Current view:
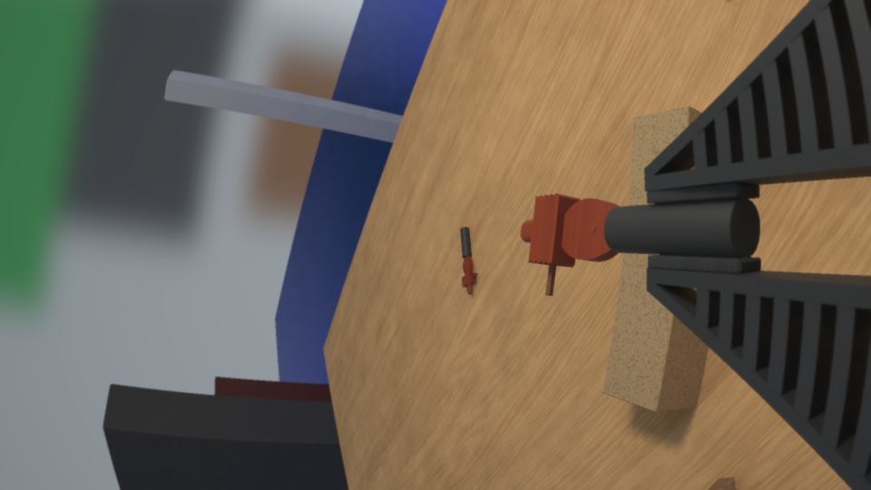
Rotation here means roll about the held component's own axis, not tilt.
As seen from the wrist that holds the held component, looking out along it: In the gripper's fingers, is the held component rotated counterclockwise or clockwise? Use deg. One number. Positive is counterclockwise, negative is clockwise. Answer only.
-9

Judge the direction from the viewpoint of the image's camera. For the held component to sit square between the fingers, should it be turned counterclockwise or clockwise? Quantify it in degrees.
Counterclockwise, 9 deg

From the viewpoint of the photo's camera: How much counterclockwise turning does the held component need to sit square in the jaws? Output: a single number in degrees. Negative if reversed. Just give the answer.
9

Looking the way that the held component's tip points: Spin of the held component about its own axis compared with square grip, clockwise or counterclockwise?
Clockwise
